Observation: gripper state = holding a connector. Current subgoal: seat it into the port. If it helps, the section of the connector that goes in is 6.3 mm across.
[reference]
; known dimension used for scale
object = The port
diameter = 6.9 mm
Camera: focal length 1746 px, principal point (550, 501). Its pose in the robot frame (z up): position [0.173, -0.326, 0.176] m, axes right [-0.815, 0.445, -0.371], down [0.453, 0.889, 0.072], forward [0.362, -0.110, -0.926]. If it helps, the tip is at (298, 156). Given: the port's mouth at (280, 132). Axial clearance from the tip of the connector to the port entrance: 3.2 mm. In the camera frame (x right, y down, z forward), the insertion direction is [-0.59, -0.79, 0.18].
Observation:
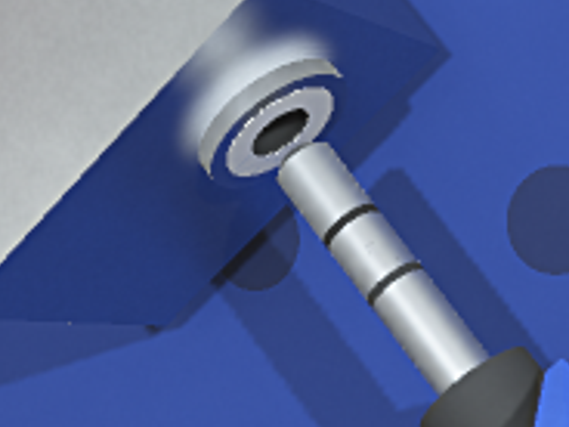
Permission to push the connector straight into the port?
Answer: Yes. It's lined up and straight, so push it straight in.
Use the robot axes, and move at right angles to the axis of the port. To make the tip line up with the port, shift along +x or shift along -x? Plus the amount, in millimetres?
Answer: 0 mm
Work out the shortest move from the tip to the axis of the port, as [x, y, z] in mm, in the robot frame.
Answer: [0.0, 0.0, 0.0]
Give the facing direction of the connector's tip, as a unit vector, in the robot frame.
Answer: [0.19, -0.98, 0.00]
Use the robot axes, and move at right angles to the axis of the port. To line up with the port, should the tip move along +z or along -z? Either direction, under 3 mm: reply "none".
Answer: none
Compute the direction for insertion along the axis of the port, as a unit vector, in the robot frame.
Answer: [0.19, -0.98, 0.00]
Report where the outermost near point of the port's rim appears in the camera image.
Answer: (271, 120)
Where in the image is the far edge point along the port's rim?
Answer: (289, 144)
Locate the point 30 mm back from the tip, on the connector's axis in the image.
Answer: (473, 389)
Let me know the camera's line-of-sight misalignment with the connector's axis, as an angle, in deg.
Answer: 66.2 deg
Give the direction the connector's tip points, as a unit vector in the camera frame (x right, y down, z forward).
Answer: [-0.59, -0.79, 0.17]
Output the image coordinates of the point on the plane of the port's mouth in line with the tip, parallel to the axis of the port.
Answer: (280, 132)
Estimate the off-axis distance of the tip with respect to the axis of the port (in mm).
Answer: 0 mm
